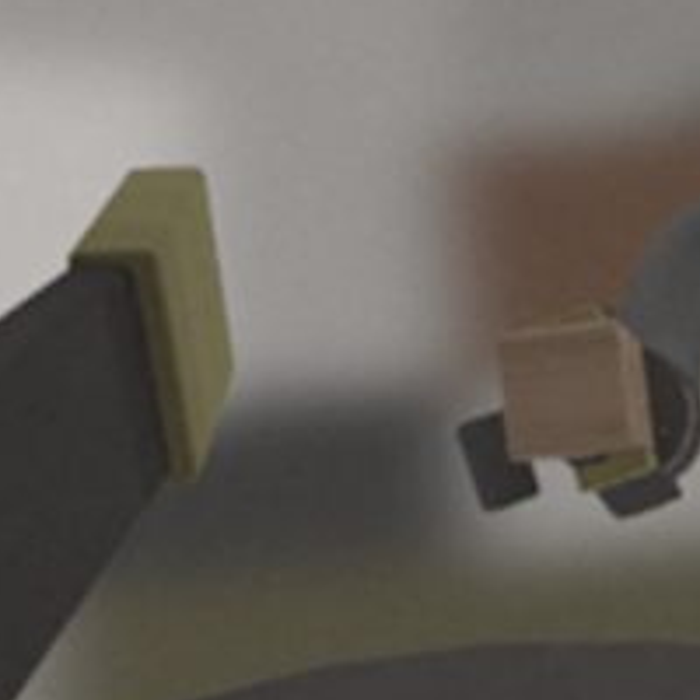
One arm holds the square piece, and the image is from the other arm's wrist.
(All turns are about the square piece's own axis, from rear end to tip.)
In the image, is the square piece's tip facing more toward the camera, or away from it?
toward
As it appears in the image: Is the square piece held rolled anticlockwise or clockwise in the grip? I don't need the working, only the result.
clockwise
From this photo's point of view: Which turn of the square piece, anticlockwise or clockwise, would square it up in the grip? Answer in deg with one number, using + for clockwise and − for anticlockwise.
-12
